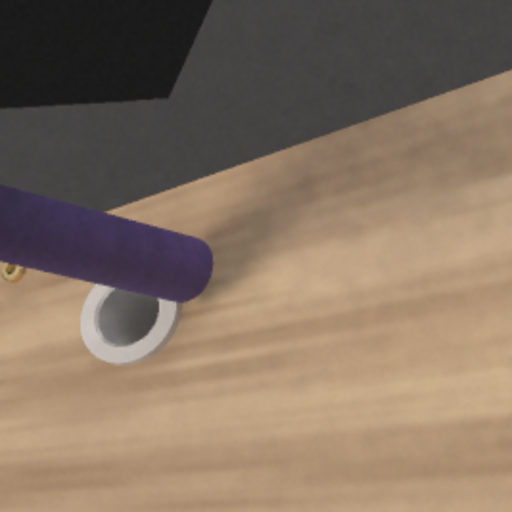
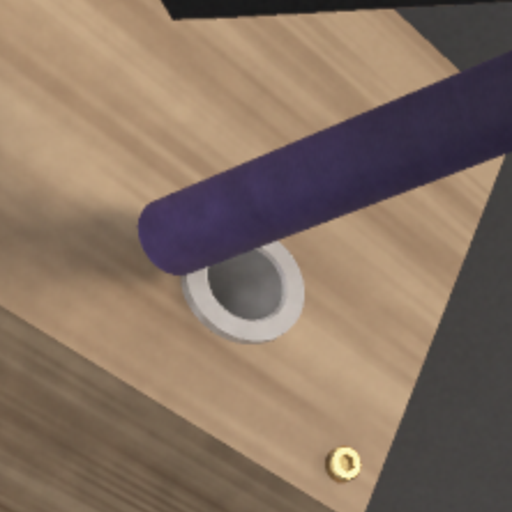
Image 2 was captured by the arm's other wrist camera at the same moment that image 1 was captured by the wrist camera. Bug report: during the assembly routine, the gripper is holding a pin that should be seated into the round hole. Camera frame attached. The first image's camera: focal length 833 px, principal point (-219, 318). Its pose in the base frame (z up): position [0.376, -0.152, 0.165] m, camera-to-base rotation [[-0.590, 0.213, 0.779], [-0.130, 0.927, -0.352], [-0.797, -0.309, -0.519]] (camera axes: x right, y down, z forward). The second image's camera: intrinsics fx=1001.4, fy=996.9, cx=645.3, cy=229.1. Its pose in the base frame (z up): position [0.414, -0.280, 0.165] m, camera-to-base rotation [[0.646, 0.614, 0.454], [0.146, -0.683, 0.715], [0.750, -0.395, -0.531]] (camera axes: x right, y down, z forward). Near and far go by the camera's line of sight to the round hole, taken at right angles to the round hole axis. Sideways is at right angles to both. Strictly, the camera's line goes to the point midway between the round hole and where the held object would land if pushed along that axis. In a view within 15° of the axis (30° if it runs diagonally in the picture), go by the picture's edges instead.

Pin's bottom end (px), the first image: (185, 269)
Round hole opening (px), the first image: (126, 312)
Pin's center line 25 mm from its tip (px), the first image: (38, 233)
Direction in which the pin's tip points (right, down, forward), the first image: [0.92, 0.17, 0.35]
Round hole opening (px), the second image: (248, 280)
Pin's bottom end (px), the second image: (172, 237)
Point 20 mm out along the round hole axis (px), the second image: (343, 216)
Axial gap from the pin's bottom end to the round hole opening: 3 mm
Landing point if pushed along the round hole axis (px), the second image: (161, 245)
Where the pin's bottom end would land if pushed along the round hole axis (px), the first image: (195, 276)
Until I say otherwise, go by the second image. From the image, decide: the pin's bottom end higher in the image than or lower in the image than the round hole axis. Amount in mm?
Higher, 9 mm
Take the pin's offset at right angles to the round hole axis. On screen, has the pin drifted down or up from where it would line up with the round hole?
Up
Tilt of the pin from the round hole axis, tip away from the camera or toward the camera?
Toward
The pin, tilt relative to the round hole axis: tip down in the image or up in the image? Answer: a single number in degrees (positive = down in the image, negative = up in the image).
-12
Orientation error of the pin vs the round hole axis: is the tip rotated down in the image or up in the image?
Up
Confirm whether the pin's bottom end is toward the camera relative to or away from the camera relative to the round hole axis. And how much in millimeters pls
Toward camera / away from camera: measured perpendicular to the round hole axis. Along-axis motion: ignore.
Toward, 6 mm
